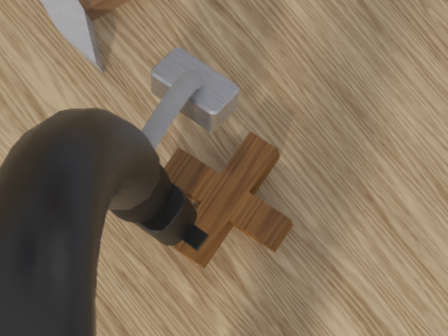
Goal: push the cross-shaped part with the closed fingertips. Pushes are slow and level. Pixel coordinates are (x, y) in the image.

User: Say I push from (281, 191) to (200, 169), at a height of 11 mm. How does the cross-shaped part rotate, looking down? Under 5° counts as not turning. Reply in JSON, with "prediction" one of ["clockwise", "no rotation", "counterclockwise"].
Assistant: {"prediction": "counterclockwise"}
